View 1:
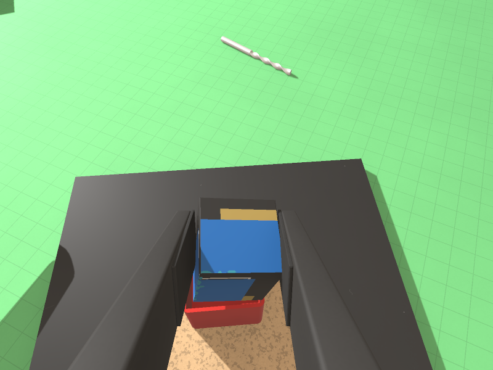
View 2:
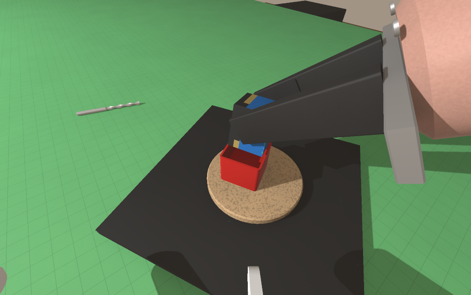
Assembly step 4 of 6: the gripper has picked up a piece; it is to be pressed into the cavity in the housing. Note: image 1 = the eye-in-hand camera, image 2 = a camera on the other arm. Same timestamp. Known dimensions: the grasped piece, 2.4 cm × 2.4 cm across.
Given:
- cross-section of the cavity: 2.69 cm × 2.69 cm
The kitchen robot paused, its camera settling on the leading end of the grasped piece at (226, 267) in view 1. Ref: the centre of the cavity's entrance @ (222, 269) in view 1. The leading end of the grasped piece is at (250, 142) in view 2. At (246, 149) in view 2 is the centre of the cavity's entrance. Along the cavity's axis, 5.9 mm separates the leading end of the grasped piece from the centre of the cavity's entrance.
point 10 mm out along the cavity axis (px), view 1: (220, 259)
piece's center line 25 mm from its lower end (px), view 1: (238, 239)
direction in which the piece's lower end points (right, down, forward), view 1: [-0.19, 0.53, 0.82]
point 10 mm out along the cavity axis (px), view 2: (247, 138)
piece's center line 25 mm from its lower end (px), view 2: (257, 109)
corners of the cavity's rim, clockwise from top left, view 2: (236, 132), (270, 142), (258, 168), (221, 156)
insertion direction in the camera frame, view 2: [-0.03, 0.71, 0.70]
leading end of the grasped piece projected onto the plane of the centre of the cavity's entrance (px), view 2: (249, 148)
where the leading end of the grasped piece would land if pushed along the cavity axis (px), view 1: (227, 273)
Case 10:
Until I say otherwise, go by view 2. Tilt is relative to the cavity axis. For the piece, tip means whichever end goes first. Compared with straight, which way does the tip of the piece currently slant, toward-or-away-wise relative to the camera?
Toward the camera
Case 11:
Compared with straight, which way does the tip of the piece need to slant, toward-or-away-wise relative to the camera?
Away from the camera
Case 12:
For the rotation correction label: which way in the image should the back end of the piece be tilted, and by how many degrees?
Left, 5.3°
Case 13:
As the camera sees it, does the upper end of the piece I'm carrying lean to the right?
Yes
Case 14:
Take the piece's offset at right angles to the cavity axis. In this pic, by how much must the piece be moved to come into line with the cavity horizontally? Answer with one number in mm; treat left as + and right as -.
+2 mm
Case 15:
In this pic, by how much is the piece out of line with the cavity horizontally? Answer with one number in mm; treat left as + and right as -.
-2 mm
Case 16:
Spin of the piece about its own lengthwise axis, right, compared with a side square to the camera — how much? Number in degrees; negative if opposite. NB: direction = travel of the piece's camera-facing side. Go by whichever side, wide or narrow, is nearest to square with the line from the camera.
-11.9
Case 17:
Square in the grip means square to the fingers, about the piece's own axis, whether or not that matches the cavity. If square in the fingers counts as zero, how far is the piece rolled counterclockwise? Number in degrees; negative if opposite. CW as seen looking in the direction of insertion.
4.5
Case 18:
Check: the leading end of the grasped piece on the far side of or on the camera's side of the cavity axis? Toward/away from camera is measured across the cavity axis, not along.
far side
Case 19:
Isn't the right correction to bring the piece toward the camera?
Yes
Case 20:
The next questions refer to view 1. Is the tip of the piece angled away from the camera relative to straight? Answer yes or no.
yes
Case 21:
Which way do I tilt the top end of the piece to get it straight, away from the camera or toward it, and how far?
Away from the camera, 3.4 degrees
